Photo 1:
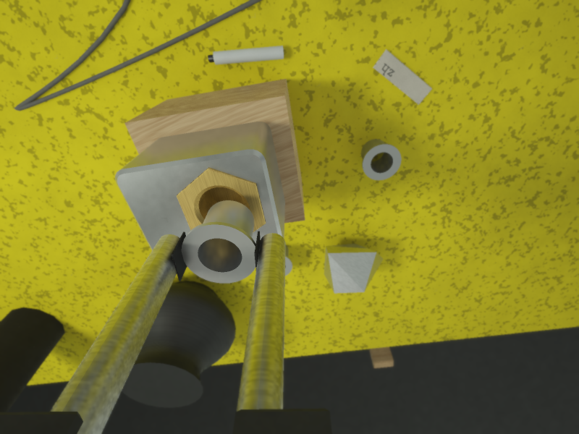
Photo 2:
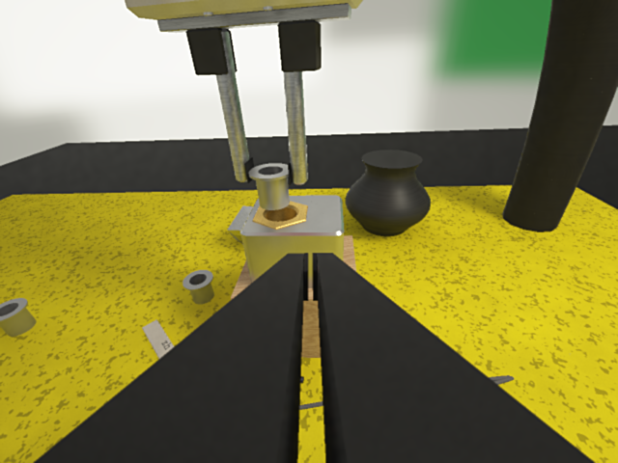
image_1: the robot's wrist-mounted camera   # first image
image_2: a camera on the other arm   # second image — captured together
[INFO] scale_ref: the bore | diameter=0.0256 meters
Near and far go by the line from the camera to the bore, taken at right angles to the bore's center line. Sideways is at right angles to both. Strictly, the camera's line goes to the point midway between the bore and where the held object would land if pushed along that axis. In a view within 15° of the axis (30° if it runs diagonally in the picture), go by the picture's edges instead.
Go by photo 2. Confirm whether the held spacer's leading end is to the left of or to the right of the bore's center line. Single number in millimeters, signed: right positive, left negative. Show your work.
Leading end at x=274, y=203, bore at x=281, y=212
Gap along the axis ≈ 7.0 mm
Pushed straight in, it lands at x=275, y=210
Its miss has a component of 5.3 px left
Scale that way ≈ 1.23 px/mm
Offset = 5.3 / 1.23 = 4.3 mm
Final answer: -4.3
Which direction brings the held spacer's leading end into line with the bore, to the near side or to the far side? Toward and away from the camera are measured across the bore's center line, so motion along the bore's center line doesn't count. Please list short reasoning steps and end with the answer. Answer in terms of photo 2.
Photo 2: leading end at x=274, y=203, bore at x=281, y=212
Photo 1: leading end at x=230, y=221, bore at x=222, y=210
Let g be the gap along the axis, d the offset away from photo 2's camera, and s the offset to the right in photo 2
s ≈ -4.3 mm
In photo 2 it looks 8.0 mm out along the axis: 0.88 g + 0.47 d = 8.0
In photo 1 it looks 5.9 mm across the axis (right is positive): 0.71 d - 0.7 s = 5.9
Solving: g = 6.9 mm, d = 4.1 mm
Final answer: near side
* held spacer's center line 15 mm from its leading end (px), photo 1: x=225, y=238
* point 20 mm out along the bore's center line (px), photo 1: x=214, y=232
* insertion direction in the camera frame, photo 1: [-0.01, -0.53, 0.85]
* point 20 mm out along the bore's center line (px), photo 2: x=278, y=189
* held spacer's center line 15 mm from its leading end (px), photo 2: x=272, y=185
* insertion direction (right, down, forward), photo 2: [0.05, 0.85, 0.53]
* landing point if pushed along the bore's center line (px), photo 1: x=233, y=213
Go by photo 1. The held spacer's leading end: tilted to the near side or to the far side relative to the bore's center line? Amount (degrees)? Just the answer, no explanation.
0°
